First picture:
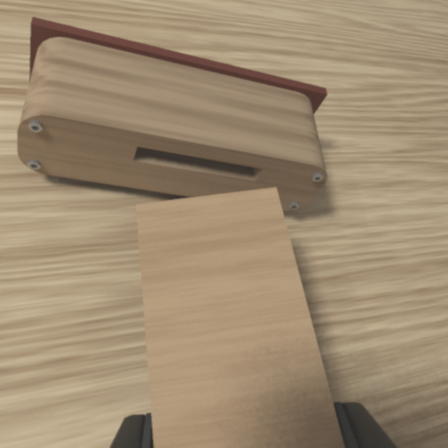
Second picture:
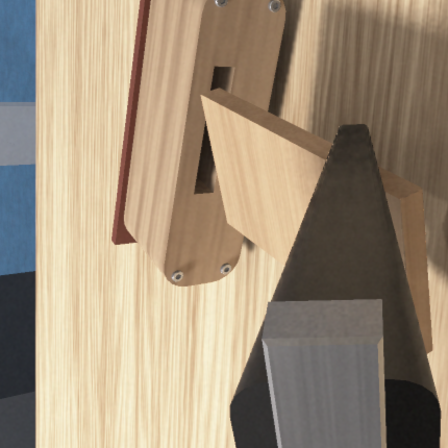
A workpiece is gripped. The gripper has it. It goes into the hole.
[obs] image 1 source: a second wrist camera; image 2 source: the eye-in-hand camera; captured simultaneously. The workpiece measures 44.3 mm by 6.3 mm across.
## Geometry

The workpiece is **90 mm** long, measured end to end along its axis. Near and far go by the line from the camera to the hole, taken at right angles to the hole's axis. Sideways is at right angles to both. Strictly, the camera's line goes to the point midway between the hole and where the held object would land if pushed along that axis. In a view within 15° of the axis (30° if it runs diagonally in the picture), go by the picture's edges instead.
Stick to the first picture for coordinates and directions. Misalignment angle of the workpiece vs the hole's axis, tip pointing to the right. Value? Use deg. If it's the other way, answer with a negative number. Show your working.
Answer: Tip at (207, 200)
50 mm back along its center line: (233, 358)
If it were straight, that would be at (214, 358)
The difference has a component of 19.4 px to the right
At about 3.82 px/mm, that's 19.4 / 3.82 = 5.1 mm
Its rear end leans asin(5.1 / 50) = 6° that way, so its tip points to the left
Answer: -6

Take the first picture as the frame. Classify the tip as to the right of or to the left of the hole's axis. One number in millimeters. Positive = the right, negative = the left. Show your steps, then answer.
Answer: Tip at (207, 200), hole at (199, 164)
Gap along the axis ≈ 20.1 mm
Pushed straight in, it lands at (204, 152)
Its miss has a component of 5.9 px to the right
Scale that way ≈ 2.89 px/mm
Offset = 5.9 / 2.89 = 2.0 mm
Answer: +2.0

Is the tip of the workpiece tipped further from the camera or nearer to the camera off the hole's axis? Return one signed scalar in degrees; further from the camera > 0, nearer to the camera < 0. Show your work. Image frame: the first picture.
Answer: If it were straight, the workpiece would be seen about 55° from end-on
It's seen about 58° from end-on
Its rear end leans 58 - 55 = 3° further from the camera, so its tip points nearer to the camera
Answer: -3

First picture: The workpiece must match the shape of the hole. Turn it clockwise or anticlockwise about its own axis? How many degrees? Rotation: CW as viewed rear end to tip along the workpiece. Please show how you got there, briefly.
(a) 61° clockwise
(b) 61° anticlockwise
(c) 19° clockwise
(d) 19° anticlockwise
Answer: Across its tip, its midline runs from (137, 209) to (275, 192)
Matched to the hole, that would run from (137, 196) to (269, 204)
So it's rolled about 19° anticlockwise
Answer: c

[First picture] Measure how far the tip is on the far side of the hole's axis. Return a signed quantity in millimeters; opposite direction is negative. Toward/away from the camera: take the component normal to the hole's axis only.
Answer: -6.6
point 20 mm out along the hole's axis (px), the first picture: (201, 212)
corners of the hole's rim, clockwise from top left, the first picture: (137, 146), (262, 169), (254, 181), (133, 160)
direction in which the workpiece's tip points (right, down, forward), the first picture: [-0.15, -0.84, 0.52]
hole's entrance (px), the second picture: (213, 132)
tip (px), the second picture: (223, 157)
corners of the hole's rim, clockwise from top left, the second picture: (214, 66), (235, 67), (213, 192), (193, 194)
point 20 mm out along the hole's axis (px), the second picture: (242, 156)
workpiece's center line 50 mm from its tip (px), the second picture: (315, 215)
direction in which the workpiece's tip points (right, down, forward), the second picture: [-0.60, -0.32, 0.73]
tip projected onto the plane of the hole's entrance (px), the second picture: (194, 133)

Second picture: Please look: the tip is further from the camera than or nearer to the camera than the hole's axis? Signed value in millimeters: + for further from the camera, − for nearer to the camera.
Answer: -5.4

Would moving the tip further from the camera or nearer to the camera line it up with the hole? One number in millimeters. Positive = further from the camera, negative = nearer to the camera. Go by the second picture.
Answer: +5.4

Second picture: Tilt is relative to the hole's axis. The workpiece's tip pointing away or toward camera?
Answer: away

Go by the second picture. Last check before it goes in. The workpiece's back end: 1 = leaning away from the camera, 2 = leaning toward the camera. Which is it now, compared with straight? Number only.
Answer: 2
